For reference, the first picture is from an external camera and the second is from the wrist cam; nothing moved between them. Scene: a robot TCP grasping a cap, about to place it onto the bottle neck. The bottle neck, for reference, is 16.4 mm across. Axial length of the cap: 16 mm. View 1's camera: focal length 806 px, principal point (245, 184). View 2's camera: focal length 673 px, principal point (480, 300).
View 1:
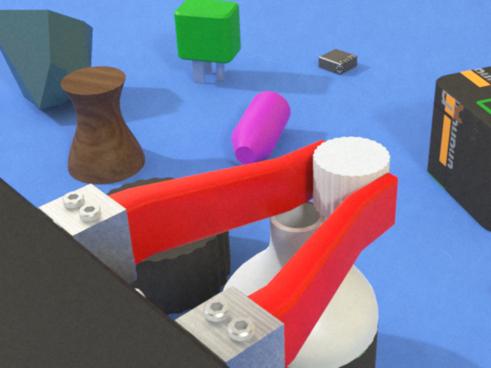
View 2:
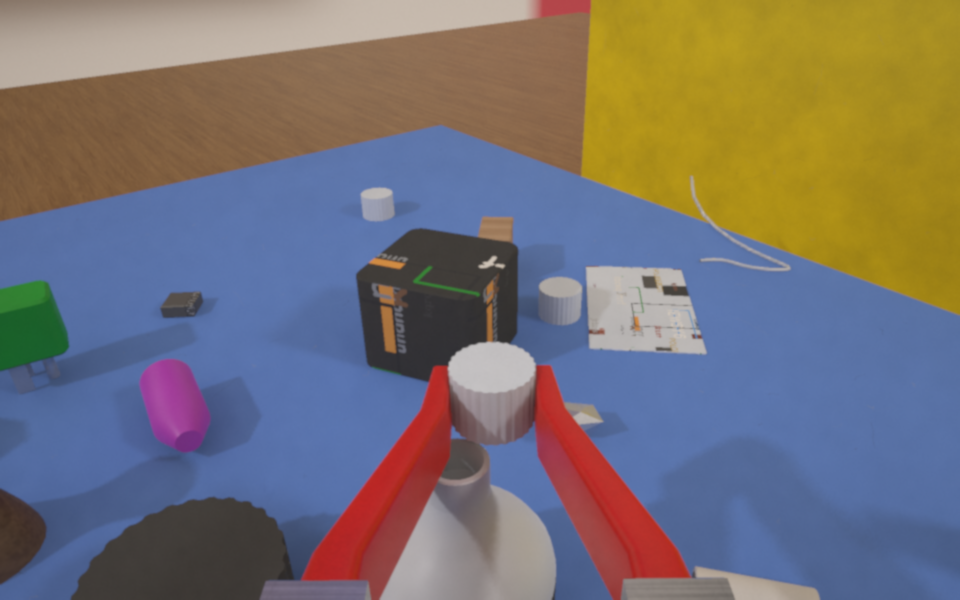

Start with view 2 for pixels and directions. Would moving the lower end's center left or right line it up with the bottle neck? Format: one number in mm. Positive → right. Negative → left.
-9.4

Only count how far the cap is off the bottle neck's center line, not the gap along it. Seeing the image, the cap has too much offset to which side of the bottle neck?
The right

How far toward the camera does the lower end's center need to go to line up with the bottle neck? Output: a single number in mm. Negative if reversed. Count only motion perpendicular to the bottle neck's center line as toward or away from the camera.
12.6

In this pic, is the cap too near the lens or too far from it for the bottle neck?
Too far
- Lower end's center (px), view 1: (349, 202)
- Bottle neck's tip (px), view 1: (297, 214)
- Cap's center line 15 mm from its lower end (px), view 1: (351, 159)
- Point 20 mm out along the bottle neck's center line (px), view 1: (297, 157)
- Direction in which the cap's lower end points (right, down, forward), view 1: [0.04, 0.84, 0.55]
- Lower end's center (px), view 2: (492, 417)
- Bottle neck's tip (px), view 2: (456, 460)
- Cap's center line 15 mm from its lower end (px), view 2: (491, 369)
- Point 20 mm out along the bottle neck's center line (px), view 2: (453, 395)
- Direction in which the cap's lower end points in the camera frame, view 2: [0.02, 0.87, 0.50]
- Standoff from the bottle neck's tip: 2.6 mm
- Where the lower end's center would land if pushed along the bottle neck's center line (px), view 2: (492, 424)
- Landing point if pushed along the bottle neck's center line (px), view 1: (349, 209)
